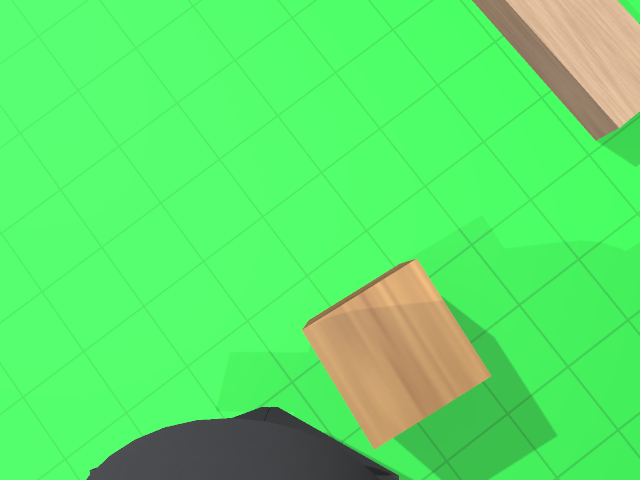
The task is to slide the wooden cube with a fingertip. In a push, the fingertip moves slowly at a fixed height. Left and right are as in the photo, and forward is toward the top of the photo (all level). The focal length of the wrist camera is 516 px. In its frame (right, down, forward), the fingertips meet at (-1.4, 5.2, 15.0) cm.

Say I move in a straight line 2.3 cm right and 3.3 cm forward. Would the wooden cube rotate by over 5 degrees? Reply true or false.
true

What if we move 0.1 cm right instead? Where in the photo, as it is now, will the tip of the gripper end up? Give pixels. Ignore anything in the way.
(273, 420)

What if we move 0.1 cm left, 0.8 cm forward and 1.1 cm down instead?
(270, 383)

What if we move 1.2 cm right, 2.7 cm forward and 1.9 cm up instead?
(310, 332)
